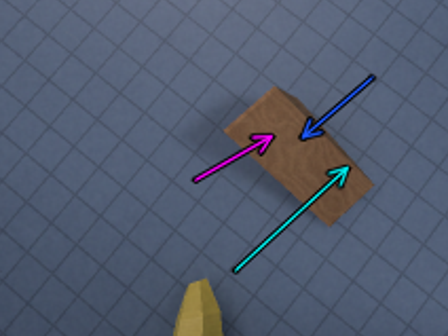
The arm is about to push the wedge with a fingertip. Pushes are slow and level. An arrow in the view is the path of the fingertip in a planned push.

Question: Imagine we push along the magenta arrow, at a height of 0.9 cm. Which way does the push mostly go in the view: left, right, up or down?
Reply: right

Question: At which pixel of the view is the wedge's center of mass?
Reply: (295, 146)

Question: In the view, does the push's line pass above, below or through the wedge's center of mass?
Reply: Above it

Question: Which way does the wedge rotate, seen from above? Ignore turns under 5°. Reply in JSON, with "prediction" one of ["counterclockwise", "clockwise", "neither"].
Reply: {"prediction": "clockwise"}
